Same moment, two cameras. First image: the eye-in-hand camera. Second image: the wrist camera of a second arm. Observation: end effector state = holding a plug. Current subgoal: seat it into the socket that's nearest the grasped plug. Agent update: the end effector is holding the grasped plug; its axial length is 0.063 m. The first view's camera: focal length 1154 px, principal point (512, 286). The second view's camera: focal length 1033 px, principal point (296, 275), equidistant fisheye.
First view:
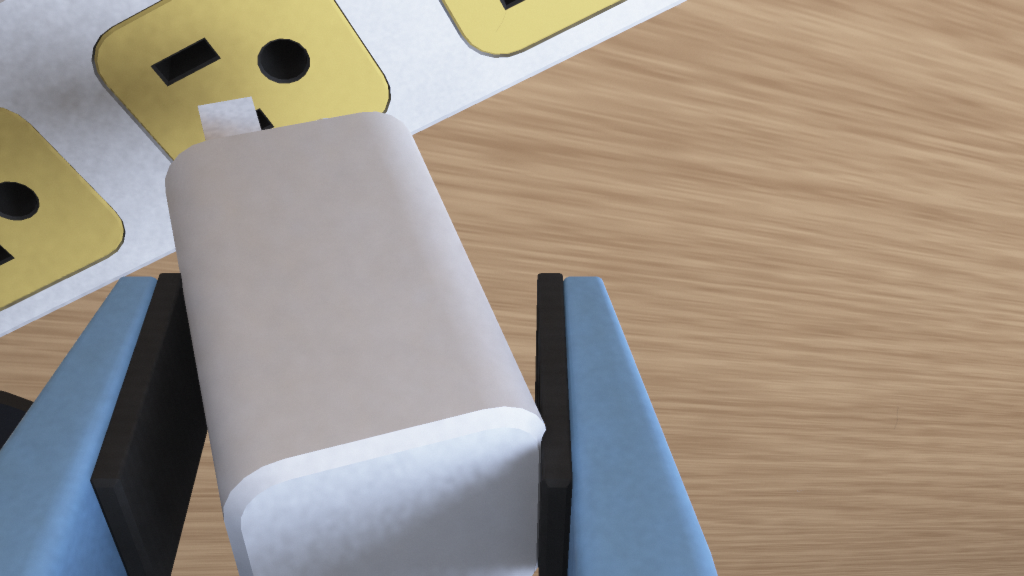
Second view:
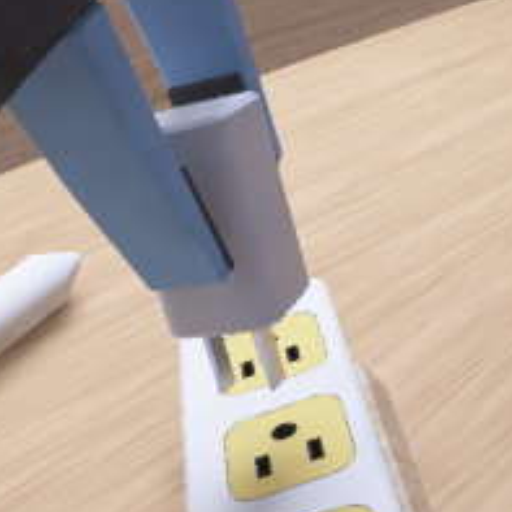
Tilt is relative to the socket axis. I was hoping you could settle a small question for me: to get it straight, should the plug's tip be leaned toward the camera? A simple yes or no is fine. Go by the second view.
No

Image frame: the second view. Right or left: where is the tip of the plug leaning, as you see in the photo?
left

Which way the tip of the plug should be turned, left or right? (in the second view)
It should be turned to the right.

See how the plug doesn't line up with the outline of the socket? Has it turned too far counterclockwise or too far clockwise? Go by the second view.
clockwise

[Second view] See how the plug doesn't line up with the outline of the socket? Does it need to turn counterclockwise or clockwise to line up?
counterclockwise

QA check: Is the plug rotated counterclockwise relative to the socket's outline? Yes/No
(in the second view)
No

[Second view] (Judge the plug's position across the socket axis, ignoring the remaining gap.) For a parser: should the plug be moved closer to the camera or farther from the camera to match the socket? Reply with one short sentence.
It should be moved closer to the camera.

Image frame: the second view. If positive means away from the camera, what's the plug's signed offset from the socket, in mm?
+4 mm

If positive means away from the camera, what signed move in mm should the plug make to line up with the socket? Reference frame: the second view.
-4 mm
